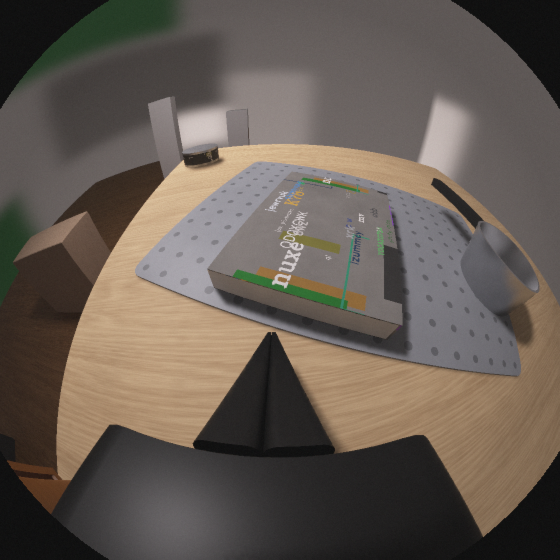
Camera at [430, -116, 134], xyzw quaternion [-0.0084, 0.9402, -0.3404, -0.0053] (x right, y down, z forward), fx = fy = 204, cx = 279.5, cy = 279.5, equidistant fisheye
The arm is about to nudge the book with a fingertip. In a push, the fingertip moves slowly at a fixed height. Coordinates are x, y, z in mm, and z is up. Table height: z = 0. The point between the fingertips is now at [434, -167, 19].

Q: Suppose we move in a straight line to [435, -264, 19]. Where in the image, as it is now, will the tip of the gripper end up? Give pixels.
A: [274, 235]

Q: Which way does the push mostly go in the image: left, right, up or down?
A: up

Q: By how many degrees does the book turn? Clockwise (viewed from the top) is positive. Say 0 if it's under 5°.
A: 16
